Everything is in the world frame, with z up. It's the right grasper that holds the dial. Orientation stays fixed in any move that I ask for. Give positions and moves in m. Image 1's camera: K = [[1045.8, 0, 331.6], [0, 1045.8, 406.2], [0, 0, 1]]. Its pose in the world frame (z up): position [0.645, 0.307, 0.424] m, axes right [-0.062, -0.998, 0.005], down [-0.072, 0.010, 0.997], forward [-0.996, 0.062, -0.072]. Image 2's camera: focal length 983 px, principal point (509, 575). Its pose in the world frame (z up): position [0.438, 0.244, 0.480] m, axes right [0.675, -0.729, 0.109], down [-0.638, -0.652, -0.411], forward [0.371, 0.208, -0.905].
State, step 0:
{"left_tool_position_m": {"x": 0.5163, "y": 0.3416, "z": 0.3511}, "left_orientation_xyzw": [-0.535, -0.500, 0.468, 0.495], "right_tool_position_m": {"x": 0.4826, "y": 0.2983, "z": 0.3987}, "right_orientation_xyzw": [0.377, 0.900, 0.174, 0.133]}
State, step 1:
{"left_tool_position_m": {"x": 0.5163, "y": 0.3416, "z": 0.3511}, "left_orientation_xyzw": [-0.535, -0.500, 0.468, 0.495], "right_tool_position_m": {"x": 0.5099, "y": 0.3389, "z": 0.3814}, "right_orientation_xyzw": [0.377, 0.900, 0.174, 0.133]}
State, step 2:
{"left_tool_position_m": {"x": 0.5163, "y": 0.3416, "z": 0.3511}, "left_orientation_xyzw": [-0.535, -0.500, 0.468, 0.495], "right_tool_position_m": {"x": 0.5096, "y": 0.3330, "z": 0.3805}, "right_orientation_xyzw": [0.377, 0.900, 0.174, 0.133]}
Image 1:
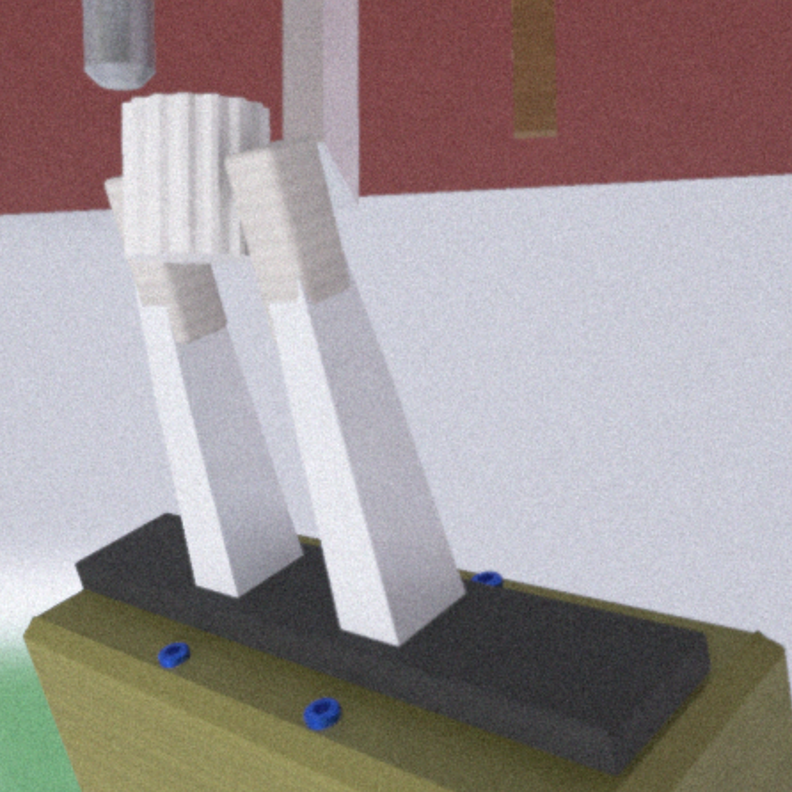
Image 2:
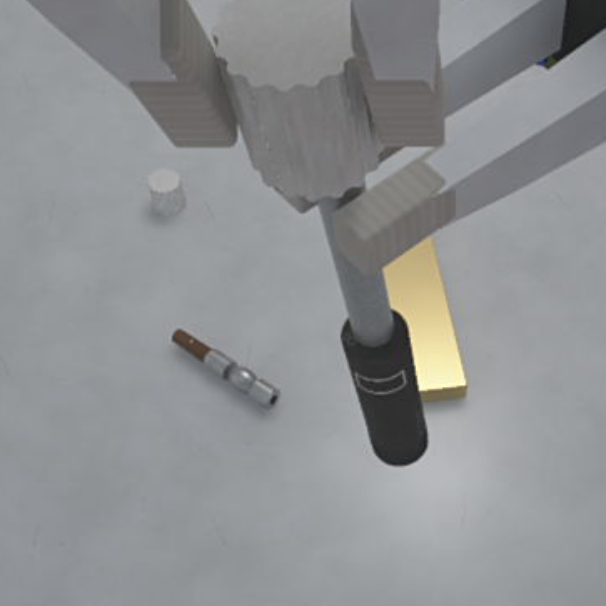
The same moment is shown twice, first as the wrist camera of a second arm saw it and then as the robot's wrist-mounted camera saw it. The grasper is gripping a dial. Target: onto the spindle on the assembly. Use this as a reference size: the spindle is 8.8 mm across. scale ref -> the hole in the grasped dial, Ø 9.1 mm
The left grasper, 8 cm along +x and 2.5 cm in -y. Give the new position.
{"x": 0.5963, "y": 0.3166, "z": 0.3511}
